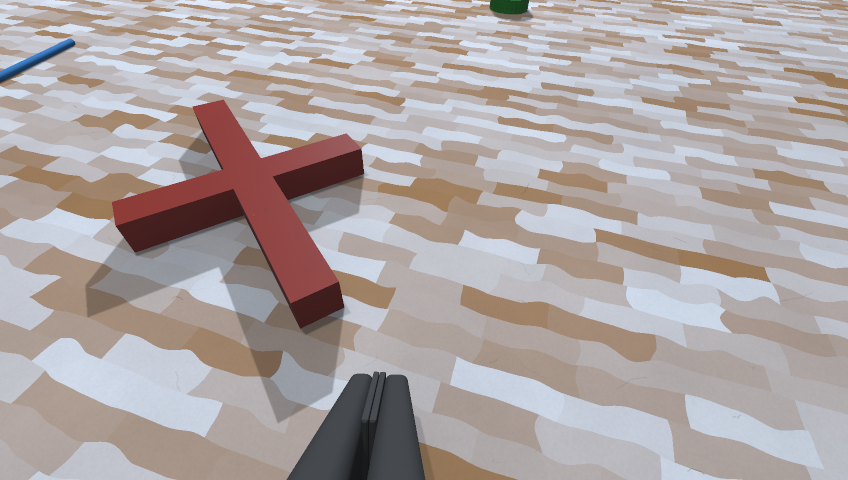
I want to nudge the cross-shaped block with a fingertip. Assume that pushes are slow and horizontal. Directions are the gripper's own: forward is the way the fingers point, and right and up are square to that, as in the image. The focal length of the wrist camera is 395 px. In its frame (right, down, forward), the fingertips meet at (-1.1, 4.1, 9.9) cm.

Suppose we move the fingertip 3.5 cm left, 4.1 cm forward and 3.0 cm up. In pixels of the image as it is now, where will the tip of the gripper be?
(292, 253)

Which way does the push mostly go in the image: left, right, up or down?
up

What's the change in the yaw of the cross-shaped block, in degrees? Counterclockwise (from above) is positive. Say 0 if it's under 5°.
0

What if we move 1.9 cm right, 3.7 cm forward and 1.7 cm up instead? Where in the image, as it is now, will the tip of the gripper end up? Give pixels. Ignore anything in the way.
(449, 296)

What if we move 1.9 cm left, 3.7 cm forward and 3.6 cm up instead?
(334, 238)
